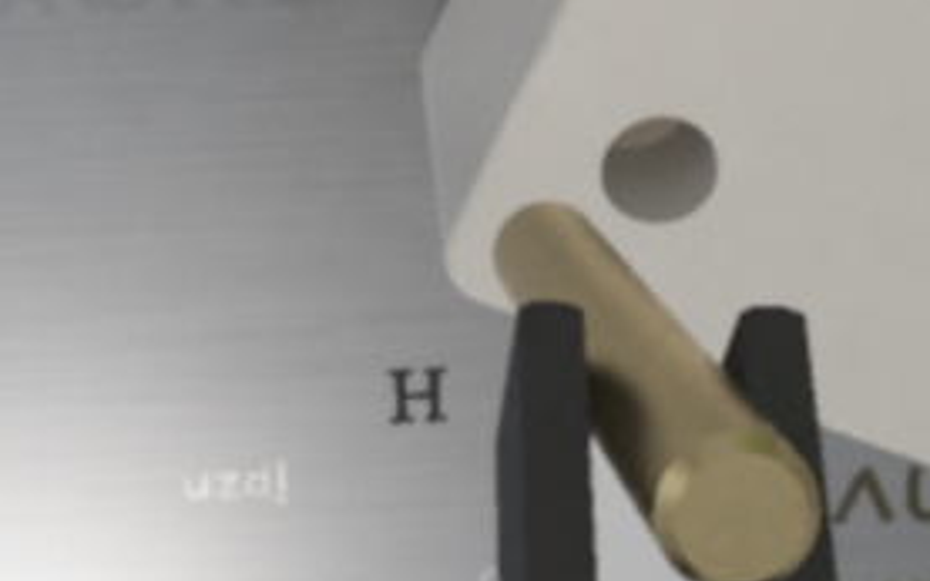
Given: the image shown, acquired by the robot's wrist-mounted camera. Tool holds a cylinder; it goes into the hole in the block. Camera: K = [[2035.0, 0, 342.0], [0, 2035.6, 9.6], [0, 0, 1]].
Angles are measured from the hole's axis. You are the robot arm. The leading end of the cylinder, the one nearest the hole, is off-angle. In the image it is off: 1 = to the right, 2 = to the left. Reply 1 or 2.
2
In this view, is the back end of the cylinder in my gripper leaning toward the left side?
No
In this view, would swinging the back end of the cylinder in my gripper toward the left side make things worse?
No
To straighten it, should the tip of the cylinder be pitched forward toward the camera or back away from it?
The tip should be pitched forward toward the camera.
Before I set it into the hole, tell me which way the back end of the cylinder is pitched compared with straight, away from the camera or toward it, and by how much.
Toward the camera by 13°
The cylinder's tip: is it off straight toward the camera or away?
Away, by 13°.
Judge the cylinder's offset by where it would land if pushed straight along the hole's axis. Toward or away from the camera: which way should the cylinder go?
Away from the camera
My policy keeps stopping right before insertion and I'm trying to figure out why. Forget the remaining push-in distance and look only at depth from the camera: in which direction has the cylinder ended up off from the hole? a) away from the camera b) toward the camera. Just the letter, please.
b
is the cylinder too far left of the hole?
yes
